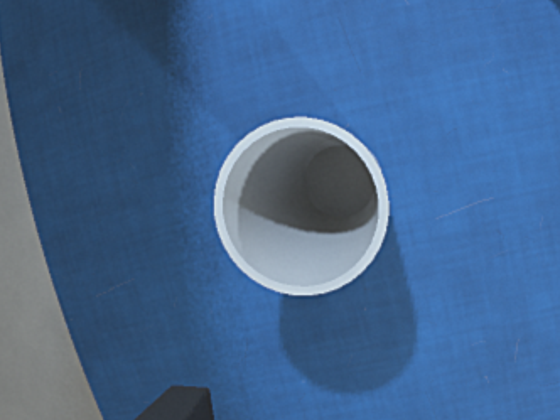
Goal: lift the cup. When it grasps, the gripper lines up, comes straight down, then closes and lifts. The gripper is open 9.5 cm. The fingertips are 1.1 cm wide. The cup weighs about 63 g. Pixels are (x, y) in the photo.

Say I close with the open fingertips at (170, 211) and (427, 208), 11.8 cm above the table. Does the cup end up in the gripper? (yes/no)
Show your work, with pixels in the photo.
Way in: clear.
Between the pads: nothing. They close 0.8 cm short of it.
Answer: no
